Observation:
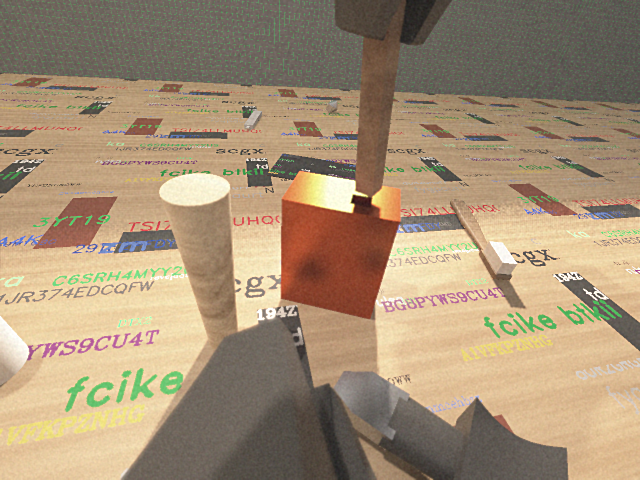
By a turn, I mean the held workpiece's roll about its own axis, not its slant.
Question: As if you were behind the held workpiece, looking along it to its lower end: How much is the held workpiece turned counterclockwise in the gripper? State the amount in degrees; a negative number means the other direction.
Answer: 11
